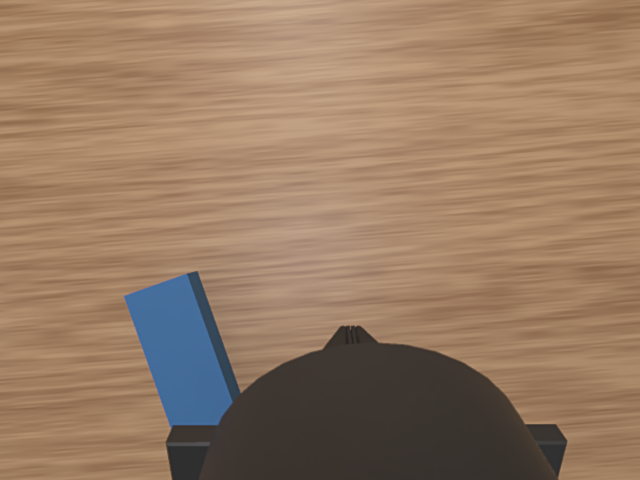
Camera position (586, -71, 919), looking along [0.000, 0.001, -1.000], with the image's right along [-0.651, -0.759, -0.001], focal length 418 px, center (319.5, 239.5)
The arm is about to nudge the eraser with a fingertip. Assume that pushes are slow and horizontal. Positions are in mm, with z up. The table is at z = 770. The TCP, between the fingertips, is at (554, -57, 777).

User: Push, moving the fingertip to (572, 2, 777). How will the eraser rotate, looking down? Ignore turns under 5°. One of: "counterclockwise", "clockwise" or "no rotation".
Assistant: clockwise

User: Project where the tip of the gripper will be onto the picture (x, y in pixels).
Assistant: (183, 410)
